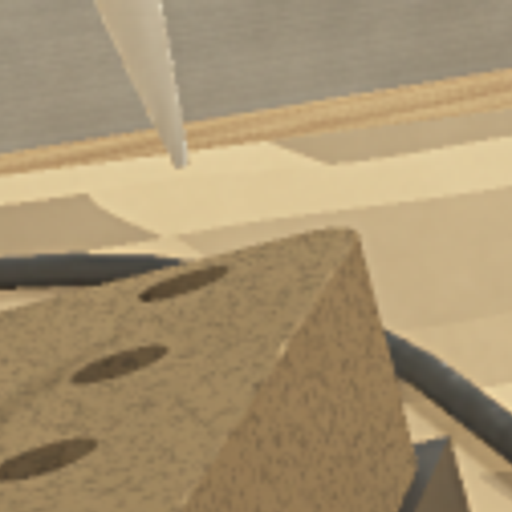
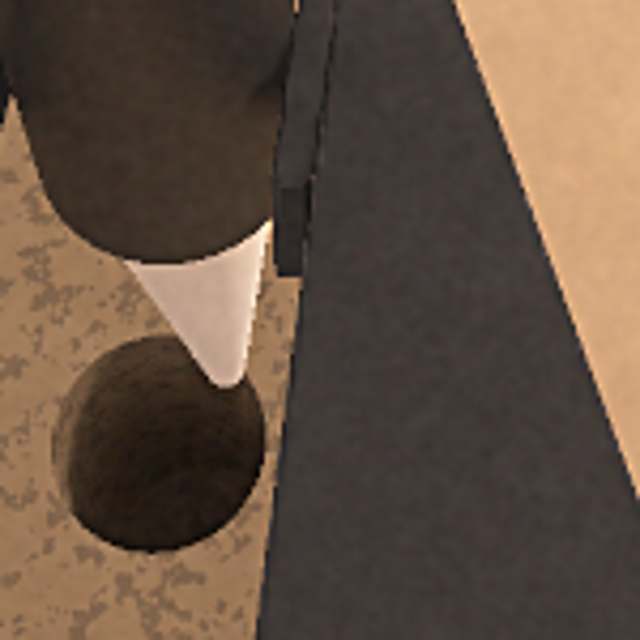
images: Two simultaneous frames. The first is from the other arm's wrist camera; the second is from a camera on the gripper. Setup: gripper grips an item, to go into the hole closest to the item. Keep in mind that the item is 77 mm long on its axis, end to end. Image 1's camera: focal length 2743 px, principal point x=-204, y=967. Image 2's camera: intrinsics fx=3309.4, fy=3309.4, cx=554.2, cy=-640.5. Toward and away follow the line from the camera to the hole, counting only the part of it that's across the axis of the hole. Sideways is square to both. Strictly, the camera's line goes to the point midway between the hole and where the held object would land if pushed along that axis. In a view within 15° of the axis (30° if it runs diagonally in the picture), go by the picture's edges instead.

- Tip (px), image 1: x=182, y=166
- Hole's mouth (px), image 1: x=183, y=283
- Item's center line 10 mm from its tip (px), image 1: x=155, y=81
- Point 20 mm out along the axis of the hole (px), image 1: x=135, y=114
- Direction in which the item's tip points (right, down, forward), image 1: [0.36, 0.88, 0.33]
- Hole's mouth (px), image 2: x=159, y=442
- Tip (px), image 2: x=225, y=368
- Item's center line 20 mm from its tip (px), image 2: x=188, y=203
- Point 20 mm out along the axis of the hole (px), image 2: x=115, y=326
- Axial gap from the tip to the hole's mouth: 12.3 mm
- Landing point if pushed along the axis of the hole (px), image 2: x=245, y=436
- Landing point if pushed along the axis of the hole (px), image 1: x=211, y=269
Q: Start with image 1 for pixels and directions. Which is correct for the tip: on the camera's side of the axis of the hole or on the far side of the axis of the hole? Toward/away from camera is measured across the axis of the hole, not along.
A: Far side
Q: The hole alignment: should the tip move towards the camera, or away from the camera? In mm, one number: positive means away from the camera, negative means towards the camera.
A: -2.7
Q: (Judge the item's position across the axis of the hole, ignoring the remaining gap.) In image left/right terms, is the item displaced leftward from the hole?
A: No
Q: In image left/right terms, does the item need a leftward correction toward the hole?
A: Yes
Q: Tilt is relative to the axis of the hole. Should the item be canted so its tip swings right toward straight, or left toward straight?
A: Left
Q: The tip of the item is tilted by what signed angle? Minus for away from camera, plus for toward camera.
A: +3°
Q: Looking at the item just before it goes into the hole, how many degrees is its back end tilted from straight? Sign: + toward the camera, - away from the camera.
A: -3°
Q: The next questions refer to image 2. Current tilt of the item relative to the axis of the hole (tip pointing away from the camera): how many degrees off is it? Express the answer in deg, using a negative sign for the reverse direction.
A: -4
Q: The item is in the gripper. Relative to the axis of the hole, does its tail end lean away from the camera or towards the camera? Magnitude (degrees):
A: 4° away
